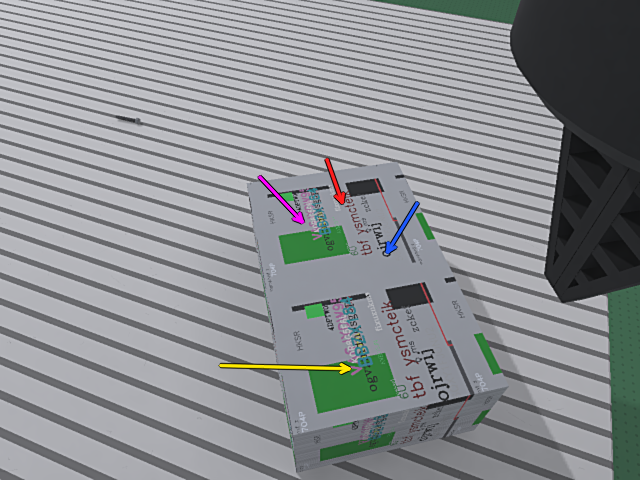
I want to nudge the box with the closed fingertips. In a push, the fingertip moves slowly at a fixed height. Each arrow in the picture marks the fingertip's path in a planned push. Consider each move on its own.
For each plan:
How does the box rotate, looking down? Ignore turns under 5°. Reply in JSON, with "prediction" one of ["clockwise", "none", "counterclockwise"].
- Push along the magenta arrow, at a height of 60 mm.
{"prediction": "none"}
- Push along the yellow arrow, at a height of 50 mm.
{"prediction": "counterclockwise"}
